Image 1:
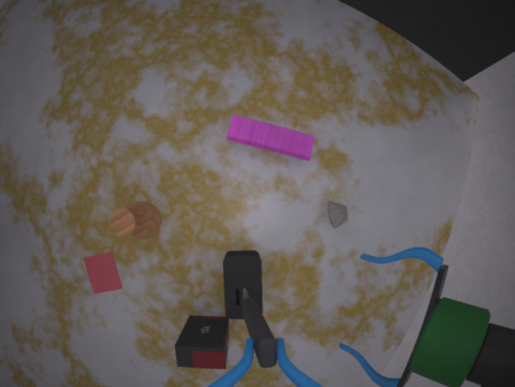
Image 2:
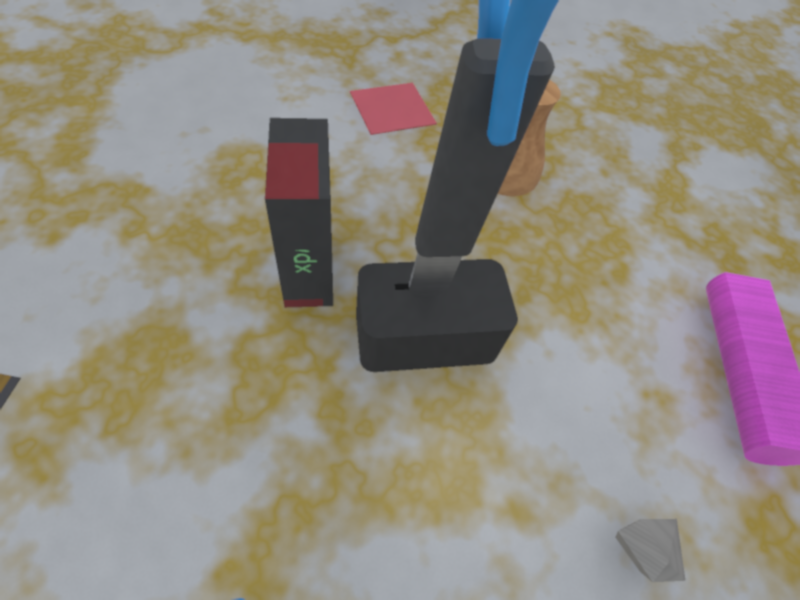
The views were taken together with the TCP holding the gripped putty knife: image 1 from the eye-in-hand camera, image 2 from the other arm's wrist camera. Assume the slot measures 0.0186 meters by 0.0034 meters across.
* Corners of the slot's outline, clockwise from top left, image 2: [394, 283], [435, 282], [436, 288], [395, 290]
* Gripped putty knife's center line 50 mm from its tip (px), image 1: [250, 311]
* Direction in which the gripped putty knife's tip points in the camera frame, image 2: [-0.11, 0.44, 0.89]
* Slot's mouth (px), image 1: [237, 297]
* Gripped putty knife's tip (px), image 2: [425, 296]
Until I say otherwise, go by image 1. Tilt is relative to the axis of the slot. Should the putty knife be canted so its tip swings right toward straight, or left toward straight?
Right
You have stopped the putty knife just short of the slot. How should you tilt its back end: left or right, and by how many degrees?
Left, 6.7°
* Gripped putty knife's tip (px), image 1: [243, 293]
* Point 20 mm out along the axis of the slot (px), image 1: [237, 303]
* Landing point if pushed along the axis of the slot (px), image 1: [243, 293]
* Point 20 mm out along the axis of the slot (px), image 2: [421, 259]
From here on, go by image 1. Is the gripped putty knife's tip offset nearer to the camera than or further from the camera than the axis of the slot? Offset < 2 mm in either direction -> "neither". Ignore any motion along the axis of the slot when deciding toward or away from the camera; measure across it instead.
Nearer
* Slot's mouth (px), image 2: [415, 286]
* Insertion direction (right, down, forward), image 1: [-0.05, 0.06, 1.00]
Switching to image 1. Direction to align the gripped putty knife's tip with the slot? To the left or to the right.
Left
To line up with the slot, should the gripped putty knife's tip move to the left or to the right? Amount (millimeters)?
Left, 5.8 mm
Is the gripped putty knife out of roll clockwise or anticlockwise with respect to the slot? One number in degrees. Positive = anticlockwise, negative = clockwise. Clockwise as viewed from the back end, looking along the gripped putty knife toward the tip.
-0.8
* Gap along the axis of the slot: 0.6 mm
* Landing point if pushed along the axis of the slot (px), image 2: [425, 296]
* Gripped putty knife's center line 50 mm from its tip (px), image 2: [447, 233]
